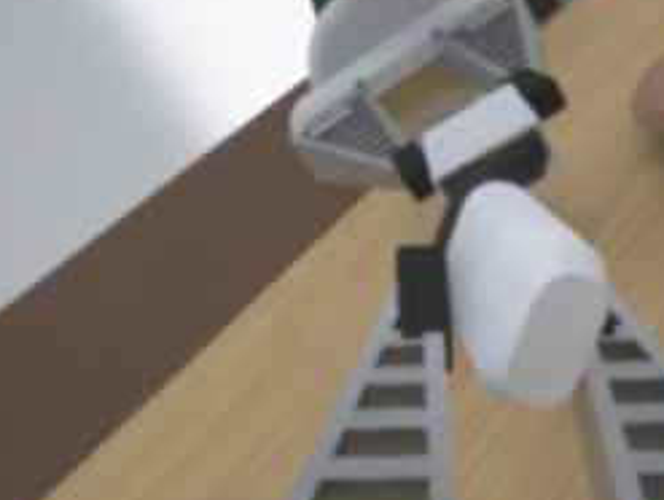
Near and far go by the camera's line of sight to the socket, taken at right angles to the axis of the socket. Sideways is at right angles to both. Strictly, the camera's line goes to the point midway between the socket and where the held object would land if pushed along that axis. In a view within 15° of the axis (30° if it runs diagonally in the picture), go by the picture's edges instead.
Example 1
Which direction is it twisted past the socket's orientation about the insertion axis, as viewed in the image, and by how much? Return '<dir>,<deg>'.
counterclockwise,39
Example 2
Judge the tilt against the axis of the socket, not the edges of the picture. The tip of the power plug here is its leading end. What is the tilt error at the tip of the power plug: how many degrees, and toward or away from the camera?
5° away from the camera
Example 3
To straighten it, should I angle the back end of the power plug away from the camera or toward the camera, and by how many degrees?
Away from the camera, 5 degrees
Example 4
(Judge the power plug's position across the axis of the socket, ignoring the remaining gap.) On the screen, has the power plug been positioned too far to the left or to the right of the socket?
It has been positioned too far to the left.
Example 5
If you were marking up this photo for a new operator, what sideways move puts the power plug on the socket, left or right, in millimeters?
Right, 10 mm
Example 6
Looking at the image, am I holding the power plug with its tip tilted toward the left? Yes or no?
Yes
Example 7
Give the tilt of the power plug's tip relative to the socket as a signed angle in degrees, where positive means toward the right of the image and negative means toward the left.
-8°
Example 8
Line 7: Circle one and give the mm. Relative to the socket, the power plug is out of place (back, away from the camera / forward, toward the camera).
Back, away from the camera, 2 mm
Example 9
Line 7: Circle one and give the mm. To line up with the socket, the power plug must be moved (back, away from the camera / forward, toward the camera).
Forward, toward the camera, 2 mm
